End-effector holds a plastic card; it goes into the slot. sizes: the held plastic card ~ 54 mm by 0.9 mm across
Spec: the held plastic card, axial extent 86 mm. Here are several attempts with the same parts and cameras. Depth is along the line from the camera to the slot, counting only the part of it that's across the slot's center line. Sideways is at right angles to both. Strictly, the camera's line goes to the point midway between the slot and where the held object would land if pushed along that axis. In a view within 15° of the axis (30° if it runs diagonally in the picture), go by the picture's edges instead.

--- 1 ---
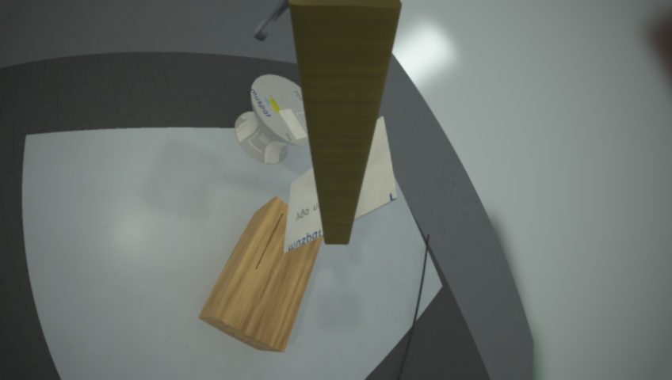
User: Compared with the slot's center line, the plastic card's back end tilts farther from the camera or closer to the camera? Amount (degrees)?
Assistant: 0 degrees

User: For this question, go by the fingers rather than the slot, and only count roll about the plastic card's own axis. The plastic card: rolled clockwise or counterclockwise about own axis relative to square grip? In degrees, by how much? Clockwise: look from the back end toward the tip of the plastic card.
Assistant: 0 degrees

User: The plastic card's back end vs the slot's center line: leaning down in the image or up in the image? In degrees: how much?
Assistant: 0 degrees

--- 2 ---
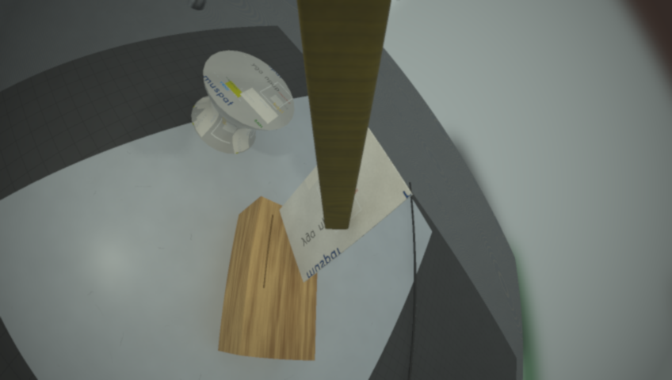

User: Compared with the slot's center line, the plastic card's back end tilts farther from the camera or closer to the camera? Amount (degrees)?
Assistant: farther, 5 degrees

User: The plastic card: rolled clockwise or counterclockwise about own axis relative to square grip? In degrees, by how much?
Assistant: counterclockwise, 17 degrees

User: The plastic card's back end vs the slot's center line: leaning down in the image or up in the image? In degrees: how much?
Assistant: up, 13 degrees

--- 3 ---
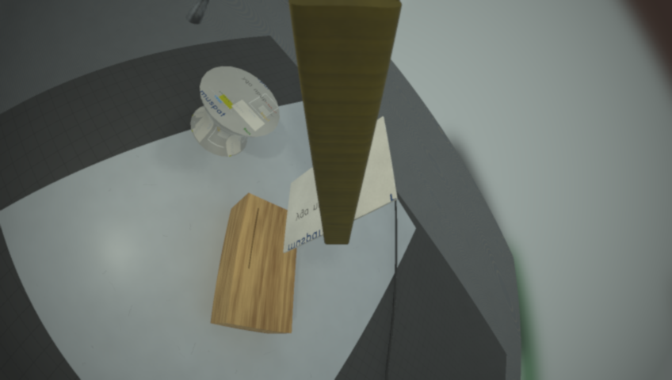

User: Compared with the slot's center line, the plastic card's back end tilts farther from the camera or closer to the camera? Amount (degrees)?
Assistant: 0 degrees

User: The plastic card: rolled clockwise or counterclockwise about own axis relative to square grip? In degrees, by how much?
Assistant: 0 degrees

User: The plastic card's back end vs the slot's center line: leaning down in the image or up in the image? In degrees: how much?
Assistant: 0 degrees

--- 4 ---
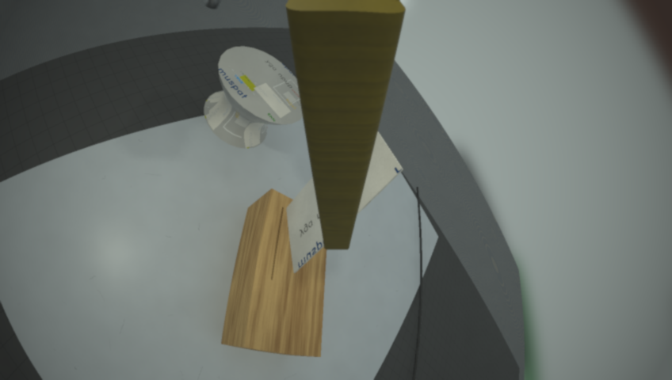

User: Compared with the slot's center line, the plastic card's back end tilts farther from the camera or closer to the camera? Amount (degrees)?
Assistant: farther, 10 degrees

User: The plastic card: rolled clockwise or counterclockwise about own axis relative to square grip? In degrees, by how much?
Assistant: 0 degrees

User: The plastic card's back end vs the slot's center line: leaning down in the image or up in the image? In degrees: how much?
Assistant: up, 15 degrees

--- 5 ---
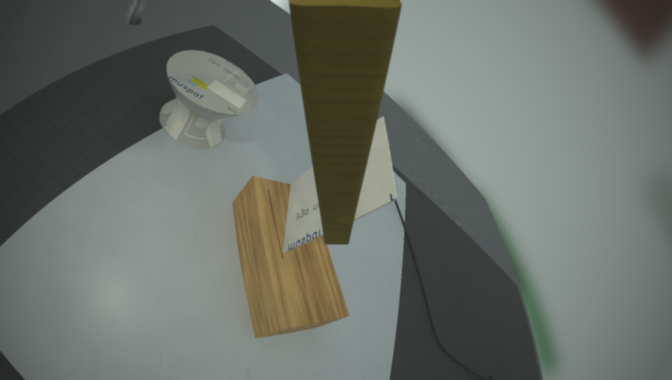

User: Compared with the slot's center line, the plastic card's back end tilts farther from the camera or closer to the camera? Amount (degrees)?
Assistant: closer, 6 degrees

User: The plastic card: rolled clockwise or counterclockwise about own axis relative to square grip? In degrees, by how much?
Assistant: 0 degrees

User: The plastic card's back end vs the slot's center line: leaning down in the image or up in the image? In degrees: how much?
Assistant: down, 7 degrees

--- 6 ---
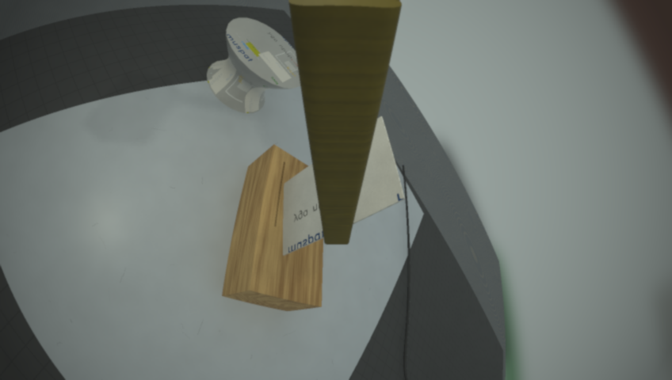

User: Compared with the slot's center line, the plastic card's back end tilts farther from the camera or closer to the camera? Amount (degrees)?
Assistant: farther, 2 degrees

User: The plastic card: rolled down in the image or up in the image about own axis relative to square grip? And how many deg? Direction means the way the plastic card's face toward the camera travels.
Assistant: down, 4 degrees

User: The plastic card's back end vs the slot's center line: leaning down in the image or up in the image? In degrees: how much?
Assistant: up, 2 degrees

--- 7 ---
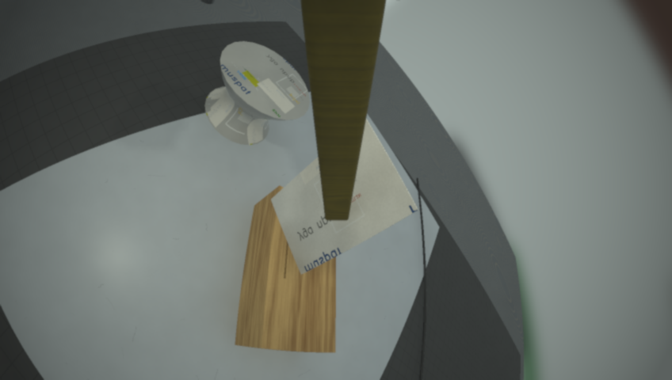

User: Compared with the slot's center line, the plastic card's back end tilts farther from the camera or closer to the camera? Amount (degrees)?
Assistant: farther, 5 degrees

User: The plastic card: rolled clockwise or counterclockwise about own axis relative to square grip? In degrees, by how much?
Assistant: counterclockwise, 28 degrees

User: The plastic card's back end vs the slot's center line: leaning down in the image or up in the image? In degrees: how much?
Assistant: up, 5 degrees

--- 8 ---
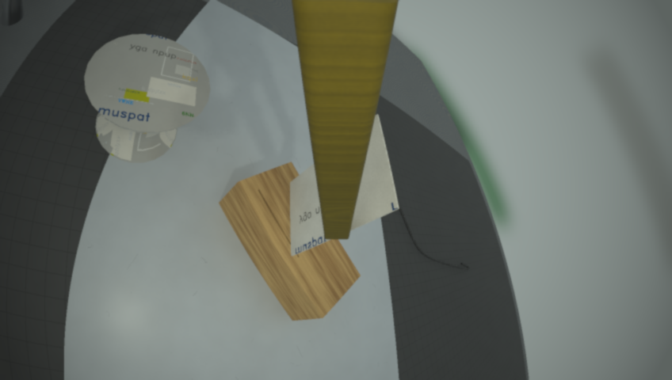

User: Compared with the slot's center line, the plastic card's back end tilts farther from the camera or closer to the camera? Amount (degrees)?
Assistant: closer, 3 degrees

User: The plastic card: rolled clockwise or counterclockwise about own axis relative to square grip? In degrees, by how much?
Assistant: counterclockwise, 8 degrees
